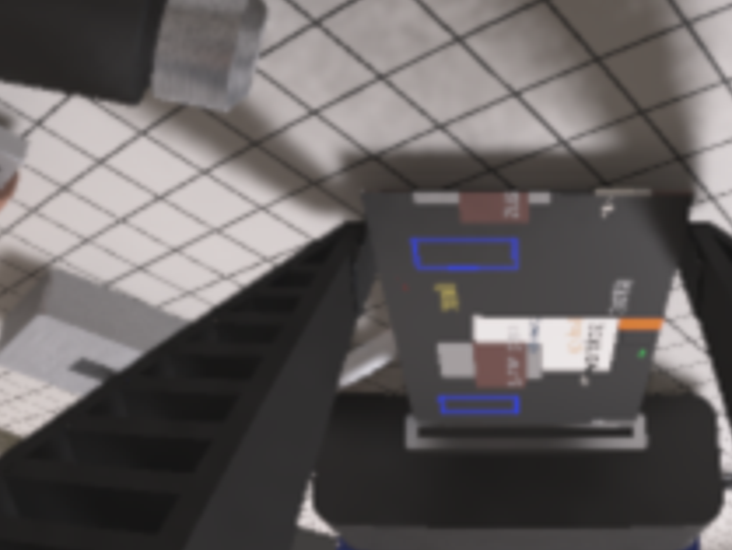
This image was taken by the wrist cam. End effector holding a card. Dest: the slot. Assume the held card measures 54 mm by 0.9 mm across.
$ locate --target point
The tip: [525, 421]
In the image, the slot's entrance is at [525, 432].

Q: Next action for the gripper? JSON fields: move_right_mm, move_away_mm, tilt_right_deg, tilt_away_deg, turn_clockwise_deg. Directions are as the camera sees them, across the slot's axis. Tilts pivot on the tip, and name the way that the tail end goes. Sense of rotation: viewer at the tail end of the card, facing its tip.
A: {"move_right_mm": 0.1, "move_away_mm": 1.2, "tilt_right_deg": 0, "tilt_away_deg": -6, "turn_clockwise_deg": 0}
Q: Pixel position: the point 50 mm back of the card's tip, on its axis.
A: [526, 312]
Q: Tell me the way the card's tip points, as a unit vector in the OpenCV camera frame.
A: [-0.01, 0.59, 0.81]
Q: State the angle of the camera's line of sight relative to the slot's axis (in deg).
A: 18°
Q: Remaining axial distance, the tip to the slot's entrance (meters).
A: Can't tell exactly from this far: probably 0.006 to 0.029 m. A closer look would settle it.
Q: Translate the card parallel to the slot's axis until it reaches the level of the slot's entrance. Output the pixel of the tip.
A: [525, 437]
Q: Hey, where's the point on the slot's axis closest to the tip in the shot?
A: [525, 417]
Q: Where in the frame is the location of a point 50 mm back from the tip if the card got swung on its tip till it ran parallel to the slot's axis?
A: [525, 338]
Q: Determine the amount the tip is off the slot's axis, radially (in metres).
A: 0.001 m
